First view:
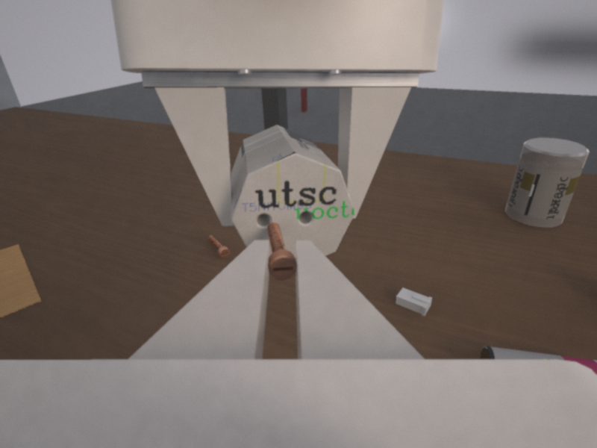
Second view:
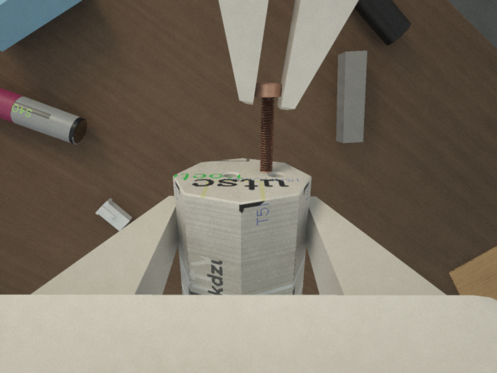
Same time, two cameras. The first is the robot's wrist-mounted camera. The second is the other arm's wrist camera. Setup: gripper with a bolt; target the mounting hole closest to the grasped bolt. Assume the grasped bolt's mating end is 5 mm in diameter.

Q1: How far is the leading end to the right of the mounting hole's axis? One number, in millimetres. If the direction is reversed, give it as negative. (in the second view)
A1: -3.9
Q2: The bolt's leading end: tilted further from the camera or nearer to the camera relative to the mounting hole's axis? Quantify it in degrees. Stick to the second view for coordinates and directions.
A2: 1° nearer
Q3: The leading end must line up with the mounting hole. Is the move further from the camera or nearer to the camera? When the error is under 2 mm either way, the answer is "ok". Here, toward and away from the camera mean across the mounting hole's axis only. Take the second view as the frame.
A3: nearer
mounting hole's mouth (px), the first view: [263, 220]
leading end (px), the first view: [273, 227]
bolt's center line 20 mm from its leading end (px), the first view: [279, 251]
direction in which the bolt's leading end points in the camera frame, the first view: [-0.16, -0.42, 0.89]
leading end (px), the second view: [266, 171]
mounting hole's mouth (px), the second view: [276, 174]
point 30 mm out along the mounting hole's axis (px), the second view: [279, 89]
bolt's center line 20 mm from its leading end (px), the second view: [267, 117]
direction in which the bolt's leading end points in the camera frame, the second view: [-0.01, 0.94, 0.33]
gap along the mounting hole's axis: 0.5 mm
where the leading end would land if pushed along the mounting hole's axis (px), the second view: [266, 172]
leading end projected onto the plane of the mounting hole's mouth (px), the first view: [273, 226]
